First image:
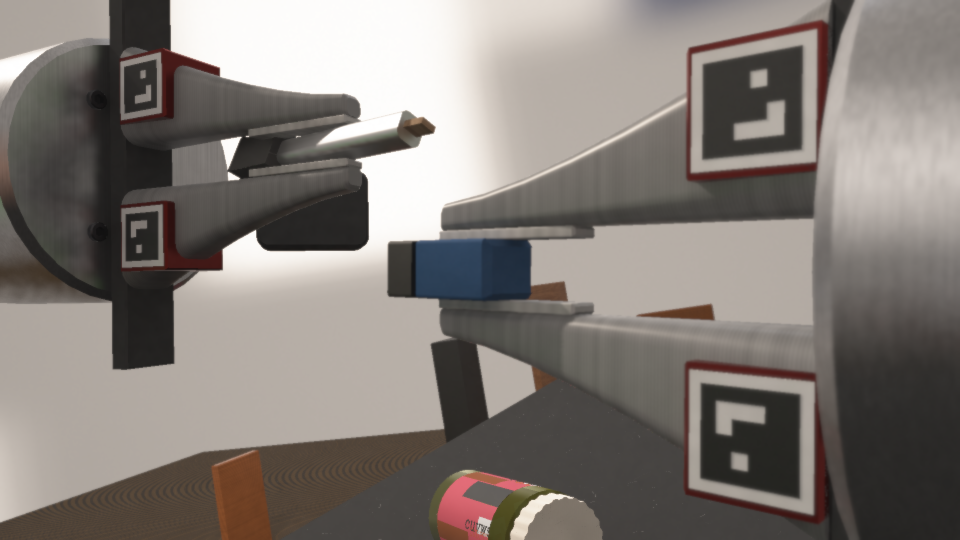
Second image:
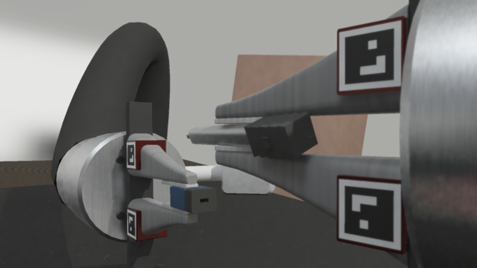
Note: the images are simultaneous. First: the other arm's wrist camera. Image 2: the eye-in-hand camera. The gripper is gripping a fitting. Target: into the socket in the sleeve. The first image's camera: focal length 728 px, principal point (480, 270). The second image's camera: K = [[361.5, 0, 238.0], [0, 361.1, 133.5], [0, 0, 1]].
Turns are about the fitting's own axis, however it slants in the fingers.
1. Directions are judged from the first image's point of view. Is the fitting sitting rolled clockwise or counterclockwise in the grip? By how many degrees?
Clockwise, 23°
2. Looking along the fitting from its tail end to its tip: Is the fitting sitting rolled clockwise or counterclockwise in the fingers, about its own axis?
Counterclockwise
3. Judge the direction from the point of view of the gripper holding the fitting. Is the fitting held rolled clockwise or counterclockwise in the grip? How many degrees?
Counterclockwise, 23°
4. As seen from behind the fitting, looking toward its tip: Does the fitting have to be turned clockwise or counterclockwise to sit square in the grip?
Clockwise
